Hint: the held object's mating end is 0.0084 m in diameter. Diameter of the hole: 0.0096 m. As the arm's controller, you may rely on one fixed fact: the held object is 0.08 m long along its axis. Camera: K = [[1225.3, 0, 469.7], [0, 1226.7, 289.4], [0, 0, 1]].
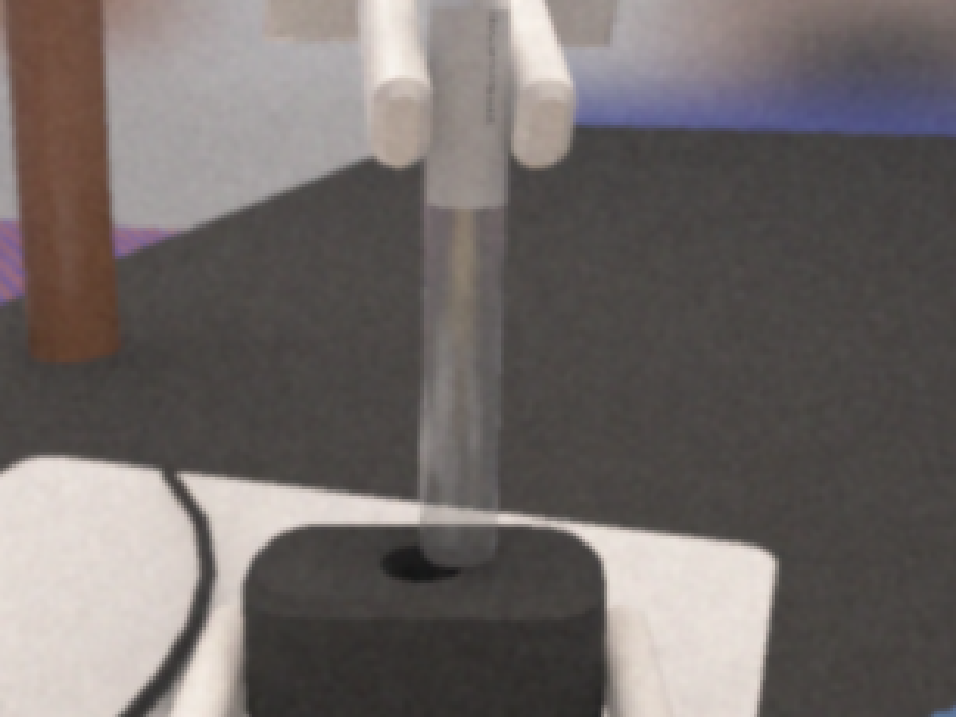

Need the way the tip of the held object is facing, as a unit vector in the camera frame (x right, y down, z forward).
[-0.02, 0.98, 0.21]
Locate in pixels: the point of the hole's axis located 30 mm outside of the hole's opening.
(420, 302)
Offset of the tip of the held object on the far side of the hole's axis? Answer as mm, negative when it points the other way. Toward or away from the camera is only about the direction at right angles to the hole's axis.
+0.5
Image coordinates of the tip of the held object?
(458, 553)
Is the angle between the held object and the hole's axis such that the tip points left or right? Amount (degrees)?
Left, 1°
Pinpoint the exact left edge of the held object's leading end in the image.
(424, 552)
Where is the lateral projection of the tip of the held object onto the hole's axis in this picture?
(423, 555)
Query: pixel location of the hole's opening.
(423, 562)
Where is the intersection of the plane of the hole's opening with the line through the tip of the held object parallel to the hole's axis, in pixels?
(458, 560)
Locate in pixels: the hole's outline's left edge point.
(380, 563)
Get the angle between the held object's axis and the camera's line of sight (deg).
66°
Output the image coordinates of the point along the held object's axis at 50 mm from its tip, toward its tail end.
(467, 102)
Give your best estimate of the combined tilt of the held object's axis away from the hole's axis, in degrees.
2°
